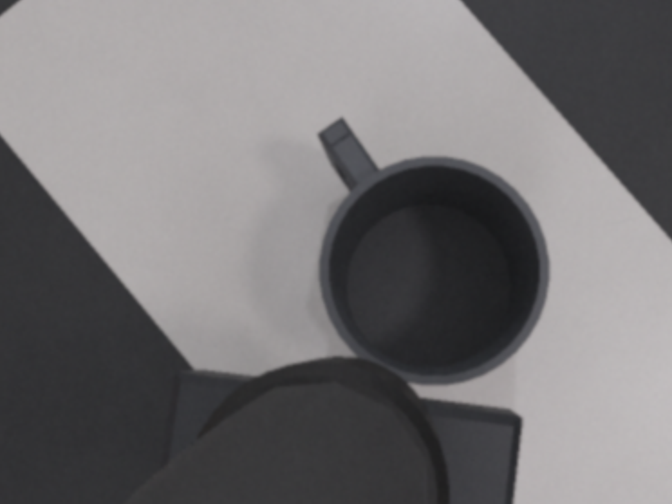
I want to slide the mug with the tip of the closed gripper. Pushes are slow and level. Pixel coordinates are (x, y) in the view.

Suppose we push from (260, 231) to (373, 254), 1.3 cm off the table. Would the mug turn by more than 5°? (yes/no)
no
